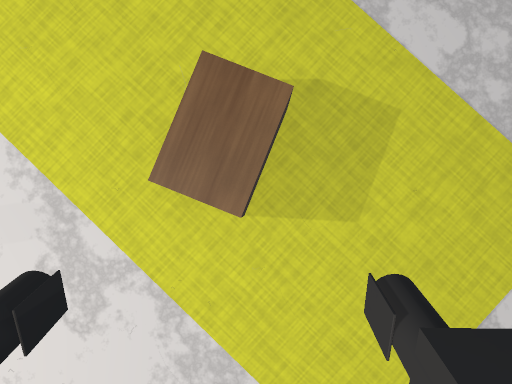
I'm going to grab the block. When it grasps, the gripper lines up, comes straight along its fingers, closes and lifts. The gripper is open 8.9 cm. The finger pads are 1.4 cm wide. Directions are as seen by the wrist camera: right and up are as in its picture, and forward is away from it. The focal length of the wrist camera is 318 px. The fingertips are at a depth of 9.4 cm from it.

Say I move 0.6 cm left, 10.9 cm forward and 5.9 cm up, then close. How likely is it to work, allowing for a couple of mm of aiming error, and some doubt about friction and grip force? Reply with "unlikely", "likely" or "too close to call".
too close to call

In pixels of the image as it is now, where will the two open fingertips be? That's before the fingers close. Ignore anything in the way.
(158, 144) and (297, 145)

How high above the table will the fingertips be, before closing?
4.5 cm

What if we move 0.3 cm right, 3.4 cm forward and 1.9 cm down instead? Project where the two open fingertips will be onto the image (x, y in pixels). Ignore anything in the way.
(124, 310) and (344, 313)

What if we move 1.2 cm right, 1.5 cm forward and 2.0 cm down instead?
(125, 334) and (384, 337)
